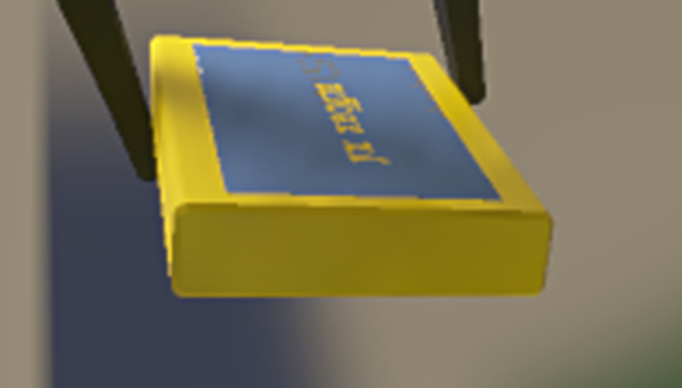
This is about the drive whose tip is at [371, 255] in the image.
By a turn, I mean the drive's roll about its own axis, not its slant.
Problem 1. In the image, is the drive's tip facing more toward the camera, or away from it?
toward

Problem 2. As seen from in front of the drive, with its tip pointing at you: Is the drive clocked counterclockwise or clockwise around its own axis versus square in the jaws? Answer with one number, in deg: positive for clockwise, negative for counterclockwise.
17
